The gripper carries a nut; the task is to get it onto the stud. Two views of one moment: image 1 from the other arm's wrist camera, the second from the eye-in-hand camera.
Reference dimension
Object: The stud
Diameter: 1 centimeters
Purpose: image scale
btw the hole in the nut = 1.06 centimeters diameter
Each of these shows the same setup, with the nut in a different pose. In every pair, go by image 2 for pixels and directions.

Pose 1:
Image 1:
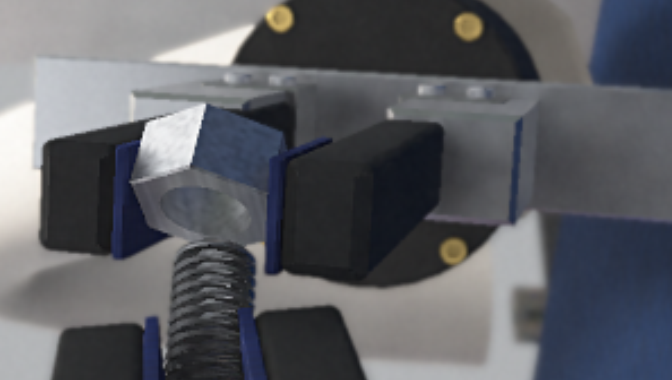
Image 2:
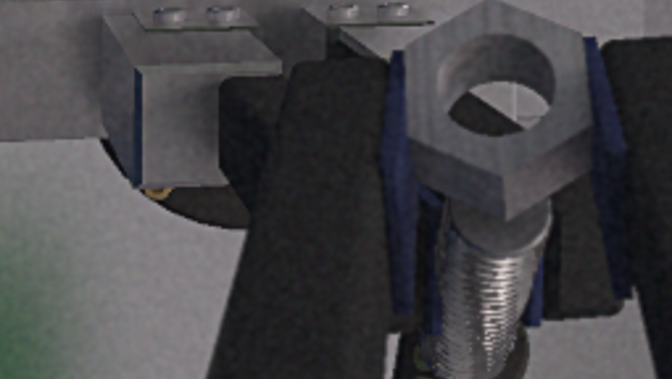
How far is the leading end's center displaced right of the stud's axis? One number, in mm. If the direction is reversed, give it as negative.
-1.6
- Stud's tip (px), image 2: [499, 206]
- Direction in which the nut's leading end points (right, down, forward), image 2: [0.08, 0.61, 0.79]

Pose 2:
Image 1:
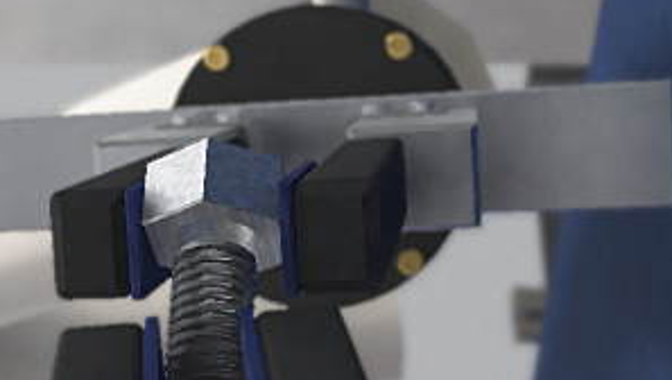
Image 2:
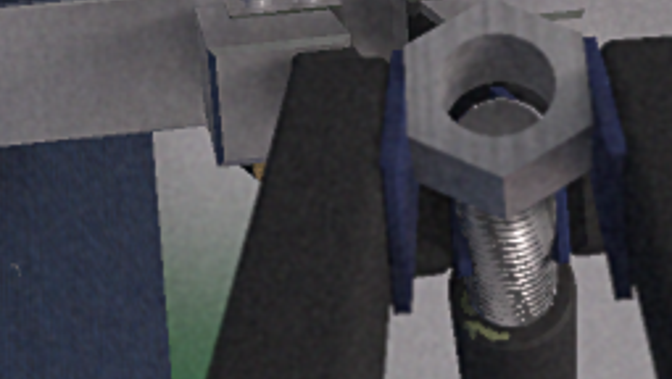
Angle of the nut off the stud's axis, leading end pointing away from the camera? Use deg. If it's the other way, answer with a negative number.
0
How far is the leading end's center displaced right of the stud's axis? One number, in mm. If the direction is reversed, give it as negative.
0.0
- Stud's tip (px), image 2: [500, 142]
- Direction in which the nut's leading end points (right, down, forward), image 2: [0.08, 0.61, 0.79]

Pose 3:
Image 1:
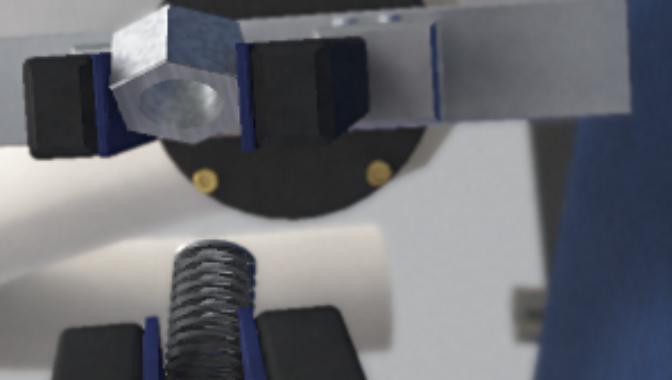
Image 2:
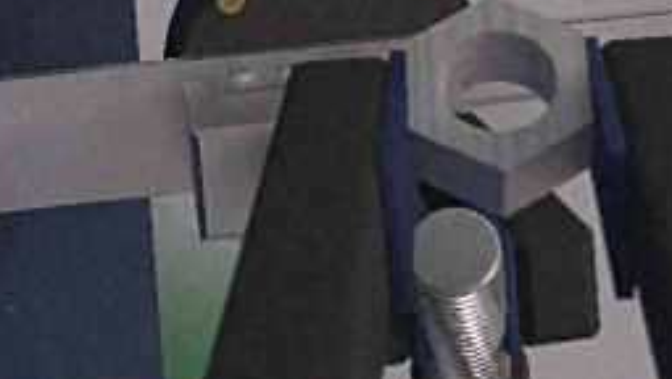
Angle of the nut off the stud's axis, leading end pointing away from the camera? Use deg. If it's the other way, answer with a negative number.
-2
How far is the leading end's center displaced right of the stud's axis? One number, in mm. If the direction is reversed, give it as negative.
5.5
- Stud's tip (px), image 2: [453, 249]
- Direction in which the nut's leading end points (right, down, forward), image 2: [0.04, 0.64, 0.77]

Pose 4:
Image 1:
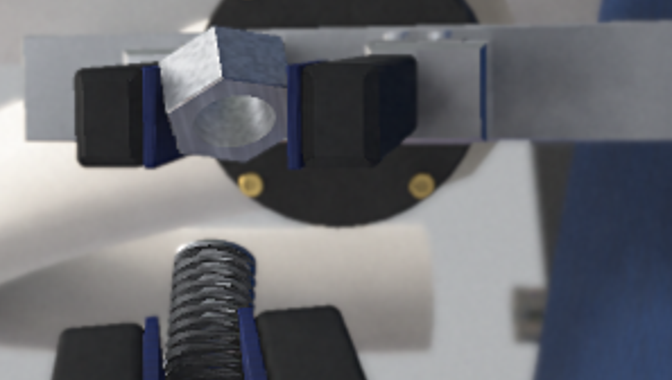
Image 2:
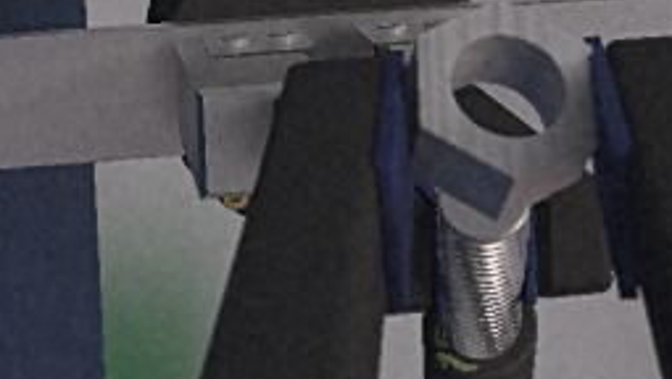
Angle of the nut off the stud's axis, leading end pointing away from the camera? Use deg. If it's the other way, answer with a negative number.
-1
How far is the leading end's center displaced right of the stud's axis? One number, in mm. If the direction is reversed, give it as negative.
0.3
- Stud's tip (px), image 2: [483, 198]
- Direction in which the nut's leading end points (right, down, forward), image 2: [-0.16, 0.61, 0.77]

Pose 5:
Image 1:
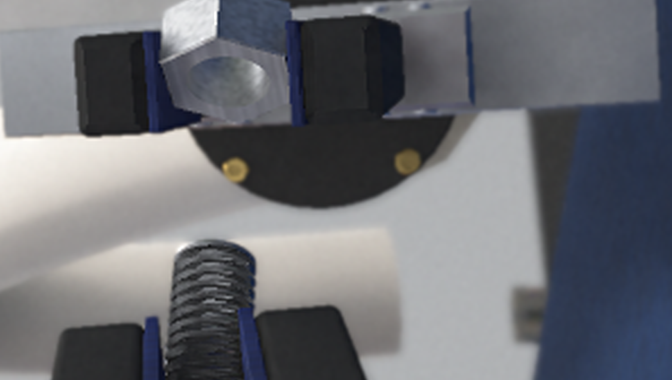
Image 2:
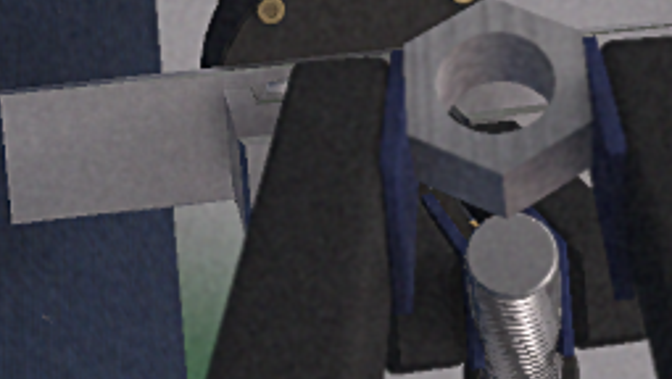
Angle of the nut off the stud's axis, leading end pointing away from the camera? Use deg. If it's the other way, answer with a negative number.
-1
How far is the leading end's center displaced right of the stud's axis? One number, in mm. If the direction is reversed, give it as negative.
0.0
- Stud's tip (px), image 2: [511, 253]
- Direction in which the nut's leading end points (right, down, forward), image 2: [0.09, 0.62, 0.78]

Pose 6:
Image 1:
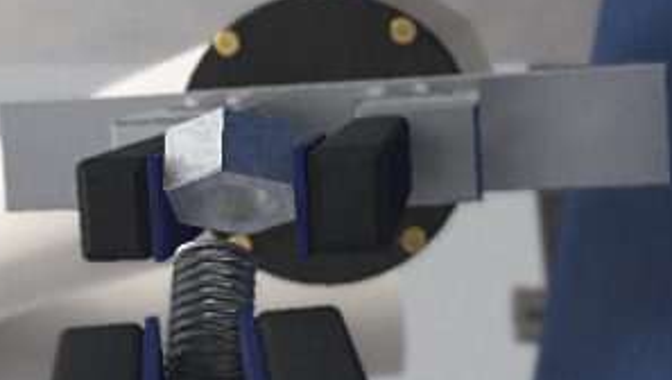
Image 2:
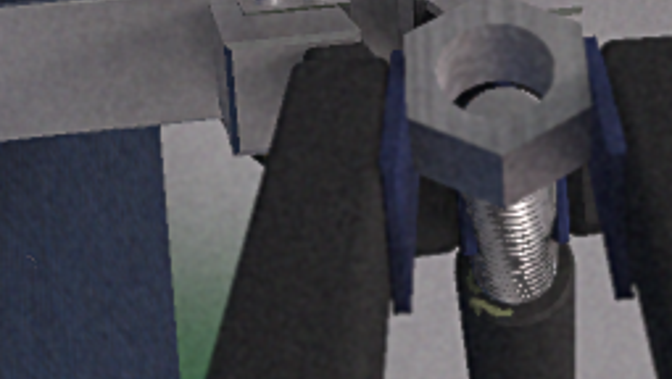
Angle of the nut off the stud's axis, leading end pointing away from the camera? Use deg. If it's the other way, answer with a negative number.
-7
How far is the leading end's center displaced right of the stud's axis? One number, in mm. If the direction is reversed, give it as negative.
-0.5
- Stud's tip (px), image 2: [504, 128]
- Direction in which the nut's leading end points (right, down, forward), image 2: [0.07, 0.70, 0.71]
